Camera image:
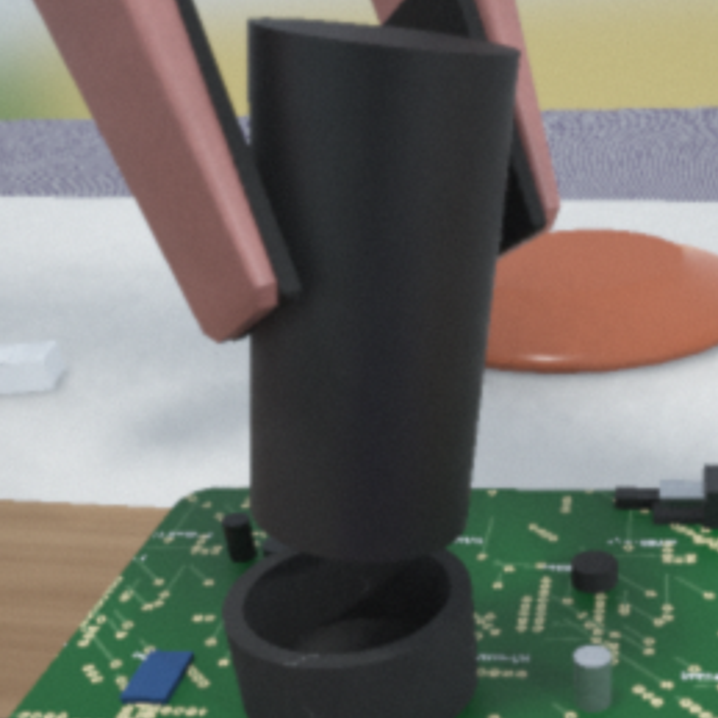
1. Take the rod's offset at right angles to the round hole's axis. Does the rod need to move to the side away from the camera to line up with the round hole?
Yes
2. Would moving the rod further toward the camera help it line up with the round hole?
No
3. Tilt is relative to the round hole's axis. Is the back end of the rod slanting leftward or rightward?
It slants rightward.
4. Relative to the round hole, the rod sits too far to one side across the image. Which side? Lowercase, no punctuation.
right
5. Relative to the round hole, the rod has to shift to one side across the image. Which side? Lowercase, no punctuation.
left
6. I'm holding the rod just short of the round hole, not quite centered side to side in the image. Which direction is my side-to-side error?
Rightward.
